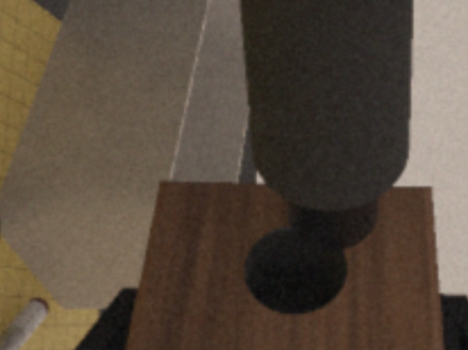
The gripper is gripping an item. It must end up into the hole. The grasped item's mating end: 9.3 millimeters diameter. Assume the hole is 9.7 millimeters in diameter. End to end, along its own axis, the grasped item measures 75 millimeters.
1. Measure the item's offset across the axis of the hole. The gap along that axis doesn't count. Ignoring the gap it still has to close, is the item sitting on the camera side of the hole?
No

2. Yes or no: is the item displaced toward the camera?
No

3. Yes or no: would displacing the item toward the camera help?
Yes

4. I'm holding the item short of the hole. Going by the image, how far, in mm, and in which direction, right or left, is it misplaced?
3.8 mm, right

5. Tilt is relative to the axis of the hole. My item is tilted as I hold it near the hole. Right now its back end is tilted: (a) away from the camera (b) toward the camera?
b
